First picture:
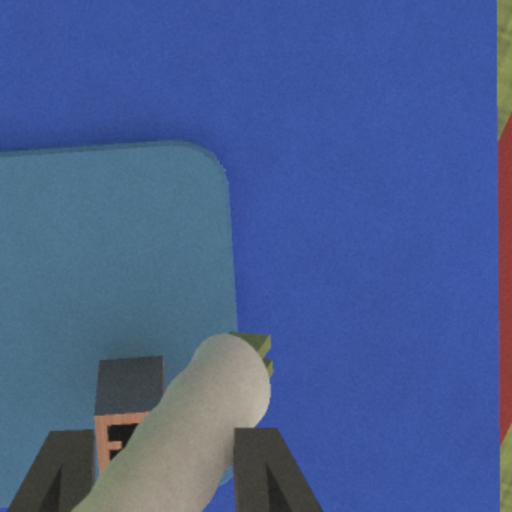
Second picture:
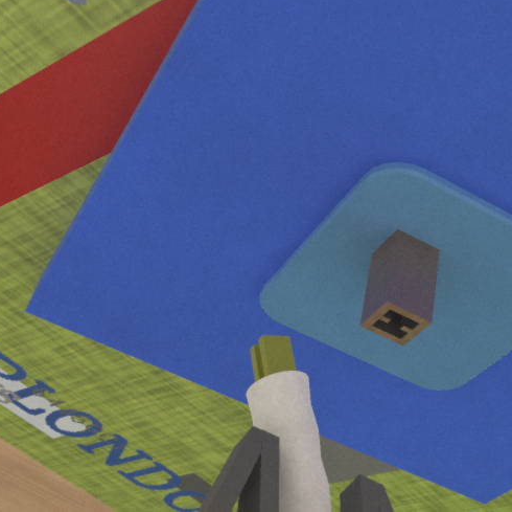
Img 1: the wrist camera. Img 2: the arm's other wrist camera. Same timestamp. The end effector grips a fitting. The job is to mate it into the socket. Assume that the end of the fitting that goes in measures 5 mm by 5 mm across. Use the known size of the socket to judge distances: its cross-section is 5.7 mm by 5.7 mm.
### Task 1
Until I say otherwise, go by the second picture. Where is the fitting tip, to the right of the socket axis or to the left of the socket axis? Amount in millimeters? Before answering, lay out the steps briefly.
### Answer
Tip at [269, 342], socket at [395, 324]
Gap along the axis ≈ 3.8 mm
Pushed straight in, it lands at [274, 323]
Its miss has a component of 119.4 px to the left
Scale that way ≈ 6.05 px/mm
Offset = 119.4 / 6.05 = 19.7 mm
Answer: left, 19.7 mm
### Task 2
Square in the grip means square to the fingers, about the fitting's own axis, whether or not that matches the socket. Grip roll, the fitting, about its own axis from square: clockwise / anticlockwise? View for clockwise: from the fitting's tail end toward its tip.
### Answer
anticlockwise
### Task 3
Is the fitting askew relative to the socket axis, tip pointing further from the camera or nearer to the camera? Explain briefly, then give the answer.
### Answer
If it were straight, the fitting would be seen about 57° from end-on
It's seen about 65° from end-on
Its tail end leans 65 - 57 = 8° further from the camera, so its tip points nearer to the camera
Answer: nearer
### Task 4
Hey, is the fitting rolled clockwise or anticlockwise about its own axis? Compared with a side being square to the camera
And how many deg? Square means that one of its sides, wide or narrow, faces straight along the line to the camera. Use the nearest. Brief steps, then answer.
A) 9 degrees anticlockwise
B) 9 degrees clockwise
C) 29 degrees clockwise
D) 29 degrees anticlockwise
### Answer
Across its tip, its midline runs from [255, 341] to [283, 342]
Square to the camera, that would run from [254, 344] to [284, 339]
So it's rolled about 29° clockwise
Answer: C
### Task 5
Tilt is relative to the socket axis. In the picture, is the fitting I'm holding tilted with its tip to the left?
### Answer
Yes
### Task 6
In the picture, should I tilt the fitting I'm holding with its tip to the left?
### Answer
No
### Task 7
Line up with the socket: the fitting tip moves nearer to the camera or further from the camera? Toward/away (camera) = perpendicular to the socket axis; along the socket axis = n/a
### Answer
nearer
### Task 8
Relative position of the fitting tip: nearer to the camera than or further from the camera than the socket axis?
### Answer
further
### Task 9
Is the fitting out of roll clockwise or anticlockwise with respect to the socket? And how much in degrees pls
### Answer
anticlockwise, 2 degrees
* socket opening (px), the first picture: [131, 444]
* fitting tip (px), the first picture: [252, 350]
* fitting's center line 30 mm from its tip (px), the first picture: [159, 484]
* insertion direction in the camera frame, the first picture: [-0.04, -0.27, 0.96]
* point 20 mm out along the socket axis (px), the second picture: [380, 432]
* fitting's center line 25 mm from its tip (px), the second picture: [295, 490]
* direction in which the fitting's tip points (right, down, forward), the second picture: [-0.19, -0.84, 0.51]
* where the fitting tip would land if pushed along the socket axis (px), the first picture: [250, 337]
